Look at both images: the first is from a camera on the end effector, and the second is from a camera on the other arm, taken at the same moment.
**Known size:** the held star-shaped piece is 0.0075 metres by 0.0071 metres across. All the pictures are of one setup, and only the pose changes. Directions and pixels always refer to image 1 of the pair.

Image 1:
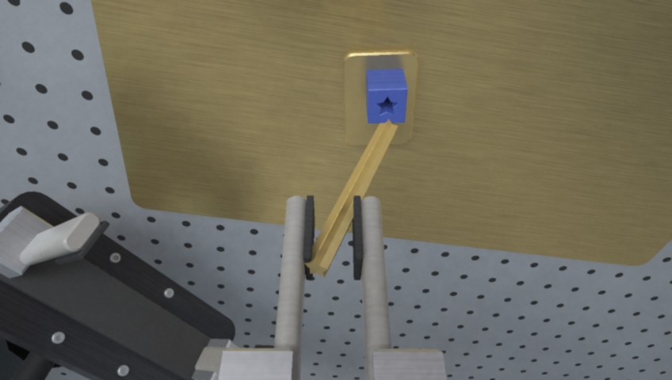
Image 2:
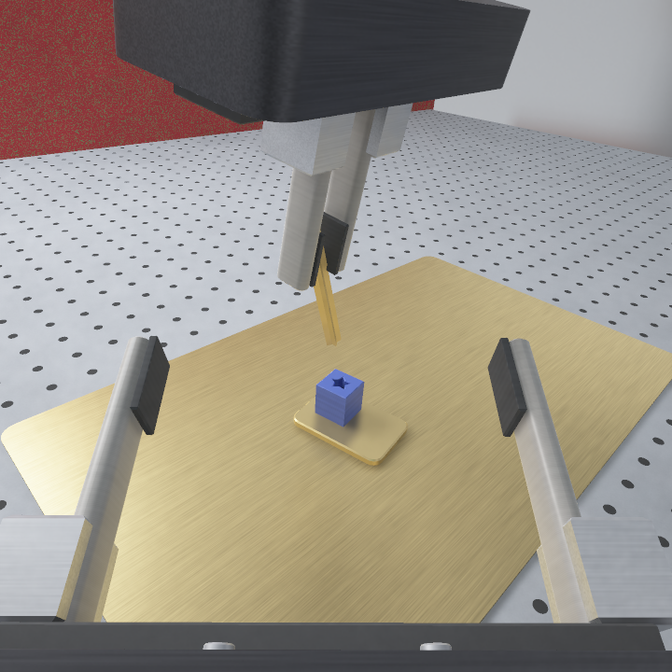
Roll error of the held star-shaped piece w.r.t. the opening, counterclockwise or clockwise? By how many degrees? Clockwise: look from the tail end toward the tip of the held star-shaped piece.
Counterclockwise, 3 degrees
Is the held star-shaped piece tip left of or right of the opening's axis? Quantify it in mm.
Left, 0.5 mm
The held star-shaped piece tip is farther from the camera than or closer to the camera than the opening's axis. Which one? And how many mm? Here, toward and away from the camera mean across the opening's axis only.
Closer, 5.3 mm

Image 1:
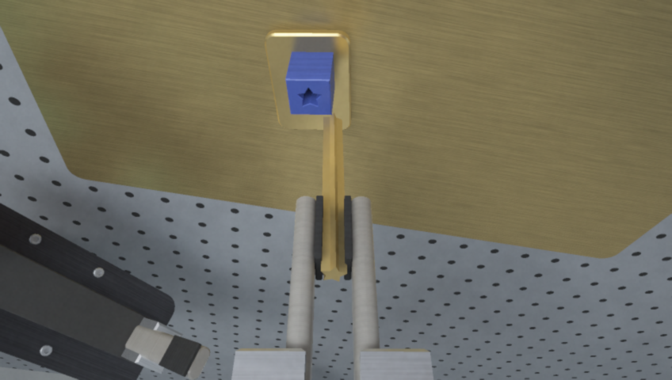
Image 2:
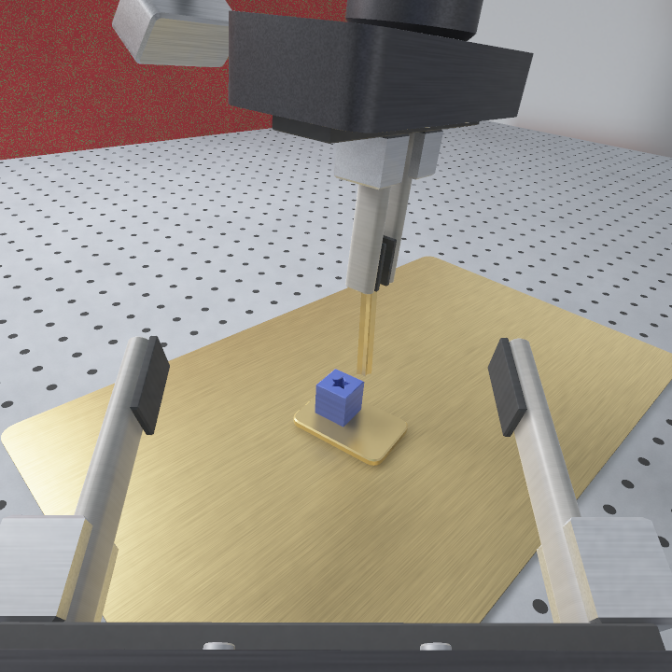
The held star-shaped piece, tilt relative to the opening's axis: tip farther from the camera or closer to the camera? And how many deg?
Farther, 6 degrees
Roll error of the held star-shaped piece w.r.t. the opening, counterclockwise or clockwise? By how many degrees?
Clockwise, 12 degrees
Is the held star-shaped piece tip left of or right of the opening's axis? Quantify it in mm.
Right, 10.1 mm
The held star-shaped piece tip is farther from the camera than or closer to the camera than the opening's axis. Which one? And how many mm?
Farther, 5.9 mm

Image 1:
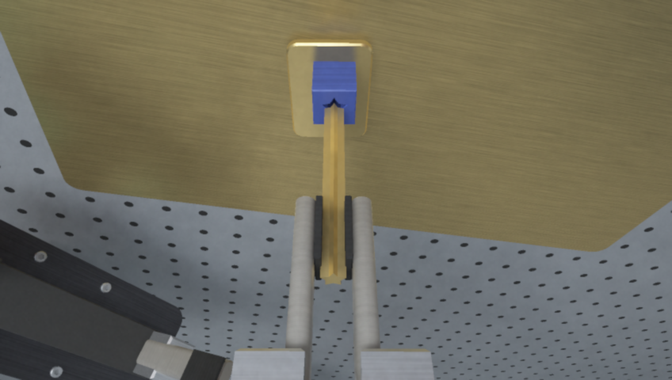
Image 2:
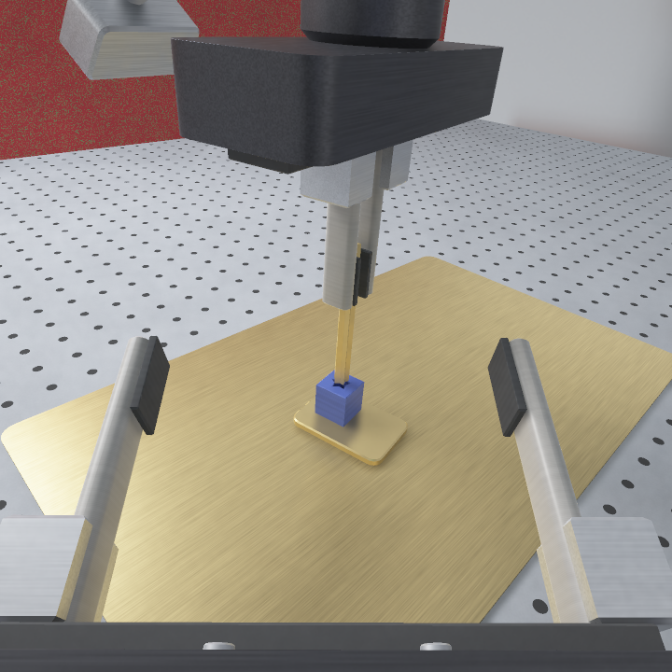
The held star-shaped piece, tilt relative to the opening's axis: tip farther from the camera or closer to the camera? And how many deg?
0 degrees
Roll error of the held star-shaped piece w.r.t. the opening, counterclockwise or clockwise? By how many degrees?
0 degrees
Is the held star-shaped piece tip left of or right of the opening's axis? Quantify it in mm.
0.0 mm
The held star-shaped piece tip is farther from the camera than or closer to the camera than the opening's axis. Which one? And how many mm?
0.0 mm

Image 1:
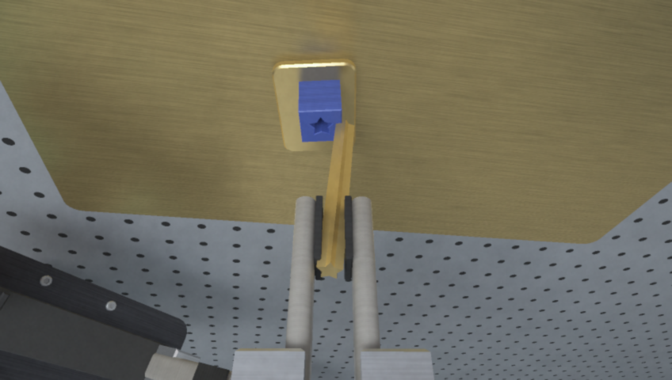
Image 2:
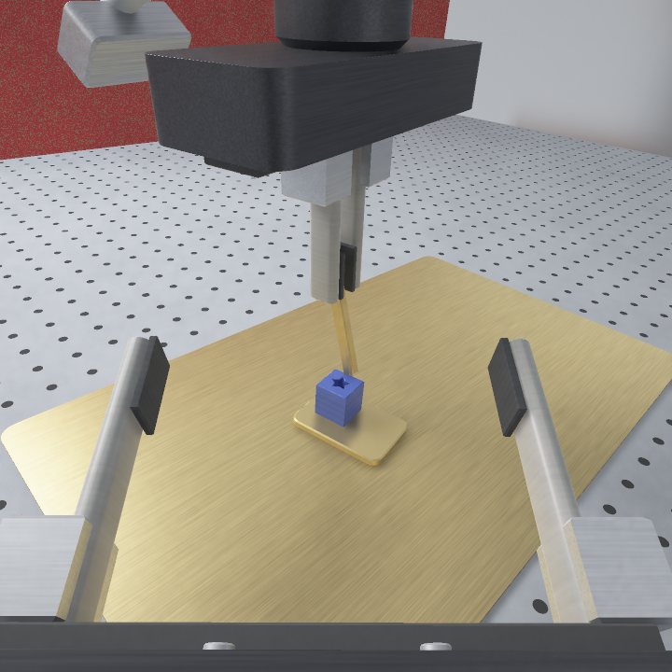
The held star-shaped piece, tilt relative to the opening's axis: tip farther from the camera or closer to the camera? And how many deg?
Farther, 11 degrees
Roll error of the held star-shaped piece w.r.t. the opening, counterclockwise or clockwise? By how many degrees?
Clockwise, 6 degrees
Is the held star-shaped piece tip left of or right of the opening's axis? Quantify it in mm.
Right, 9.6 mm
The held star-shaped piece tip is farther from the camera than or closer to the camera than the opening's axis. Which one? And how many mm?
Closer, 0.2 mm
